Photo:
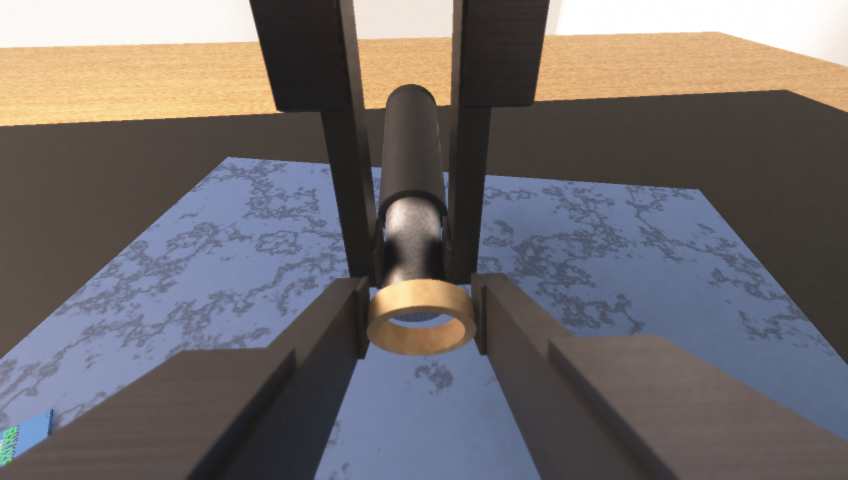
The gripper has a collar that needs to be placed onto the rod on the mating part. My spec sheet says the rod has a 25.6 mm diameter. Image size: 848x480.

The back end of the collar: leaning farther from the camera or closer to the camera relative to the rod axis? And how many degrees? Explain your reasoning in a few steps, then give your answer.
Leading end at (421, 308)
10 mm back along its center line: (421, 333)
If it were straight, that would be at (421, 333)
The difference has a component of 0.0 px closer to the camera
At about 1.31 px/mm, that's 0.0 / 1.31 = 0.0 mm
Its back end leans asin(0.0 / 10) = 0° that way
Answer: 0°
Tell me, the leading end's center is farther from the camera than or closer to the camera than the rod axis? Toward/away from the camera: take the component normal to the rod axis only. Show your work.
Leading end at (421, 308), rod at (414, 306)
Gap along the axis ≈ 4.5 mm
Pushed straight on, it lands at (420, 298)
Its miss has a component of 8.0 px closer to the camera
Scale that way ≈ 1.37 px/mm
Offset = 8.0 / 1.37 = 5.8 mm
Answer: closer
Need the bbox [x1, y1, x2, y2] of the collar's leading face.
[368, 278, 472, 332]
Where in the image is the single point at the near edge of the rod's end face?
(413, 288)
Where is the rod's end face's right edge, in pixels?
(447, 305)
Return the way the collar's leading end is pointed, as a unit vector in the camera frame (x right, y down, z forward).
[-0.03, -0.75, 0.66]
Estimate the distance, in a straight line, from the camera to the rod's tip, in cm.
14.1 cm
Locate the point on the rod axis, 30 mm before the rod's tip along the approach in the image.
(415, 385)
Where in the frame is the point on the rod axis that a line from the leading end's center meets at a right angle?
(414, 316)
